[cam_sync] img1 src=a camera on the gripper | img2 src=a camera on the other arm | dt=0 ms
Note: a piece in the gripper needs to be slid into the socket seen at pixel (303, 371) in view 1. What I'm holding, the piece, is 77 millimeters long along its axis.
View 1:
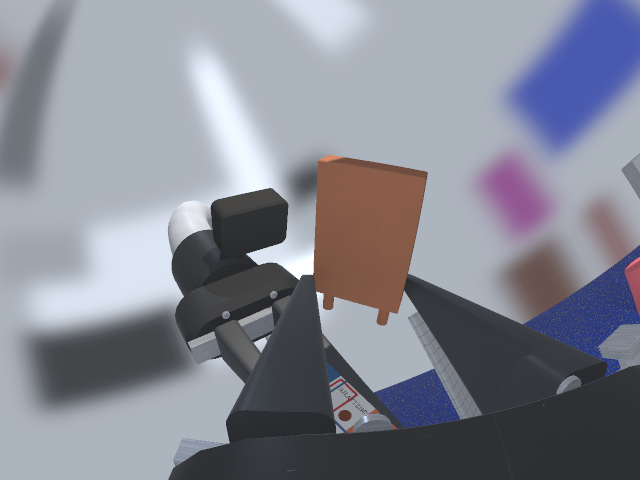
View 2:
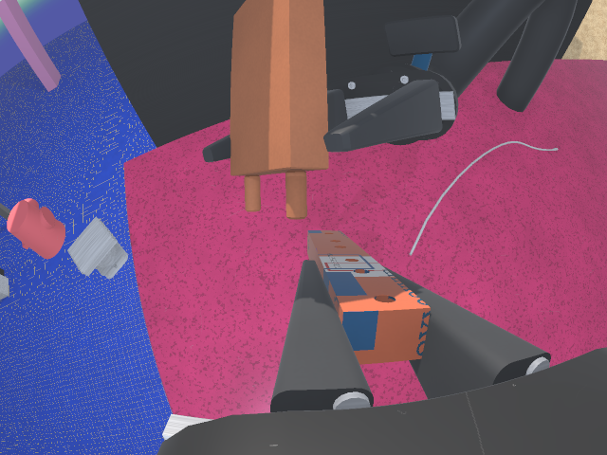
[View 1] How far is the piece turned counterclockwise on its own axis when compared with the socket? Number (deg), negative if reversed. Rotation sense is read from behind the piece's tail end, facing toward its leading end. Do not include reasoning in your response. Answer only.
30
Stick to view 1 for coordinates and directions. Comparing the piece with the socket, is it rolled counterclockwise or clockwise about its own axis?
Counterclockwise
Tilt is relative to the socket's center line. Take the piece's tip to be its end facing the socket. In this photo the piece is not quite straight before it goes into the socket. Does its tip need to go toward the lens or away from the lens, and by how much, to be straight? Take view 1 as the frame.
Away from the lens, 2°
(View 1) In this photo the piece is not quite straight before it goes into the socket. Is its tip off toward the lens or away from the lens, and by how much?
Toward the lens, 2°
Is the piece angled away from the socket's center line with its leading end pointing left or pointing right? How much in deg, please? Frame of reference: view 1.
Left, 1°
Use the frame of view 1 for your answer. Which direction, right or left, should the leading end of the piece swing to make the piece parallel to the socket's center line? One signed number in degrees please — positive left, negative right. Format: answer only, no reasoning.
-1
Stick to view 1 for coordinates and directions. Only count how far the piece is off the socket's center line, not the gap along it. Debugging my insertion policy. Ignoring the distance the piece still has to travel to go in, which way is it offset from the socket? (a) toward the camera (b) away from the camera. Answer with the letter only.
b
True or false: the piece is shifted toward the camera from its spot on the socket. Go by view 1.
False
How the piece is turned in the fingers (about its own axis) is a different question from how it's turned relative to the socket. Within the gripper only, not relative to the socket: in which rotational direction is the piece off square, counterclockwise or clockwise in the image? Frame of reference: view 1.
Clockwise
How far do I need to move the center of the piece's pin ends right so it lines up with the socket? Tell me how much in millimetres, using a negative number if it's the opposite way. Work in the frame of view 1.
-23.8
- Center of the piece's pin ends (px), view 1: (354, 315)
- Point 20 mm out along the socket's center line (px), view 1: (303, 346)
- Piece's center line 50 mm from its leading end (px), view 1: (366, 226)
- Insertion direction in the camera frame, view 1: [-0.02, 0.86, 0.51]
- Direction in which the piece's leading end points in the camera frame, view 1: [-0.05, 0.88, 0.48]
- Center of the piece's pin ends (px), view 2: (271, 214)
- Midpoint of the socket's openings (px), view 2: (371, 282)
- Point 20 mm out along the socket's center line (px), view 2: (375, 221)
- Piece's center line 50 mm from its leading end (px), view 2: (270, 56)
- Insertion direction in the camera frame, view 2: [-0.02, 0.99, 0.13]
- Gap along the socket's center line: 21.6 mm
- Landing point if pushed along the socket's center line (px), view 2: (271, 283)
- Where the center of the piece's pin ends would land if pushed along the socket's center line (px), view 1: (350, 342)
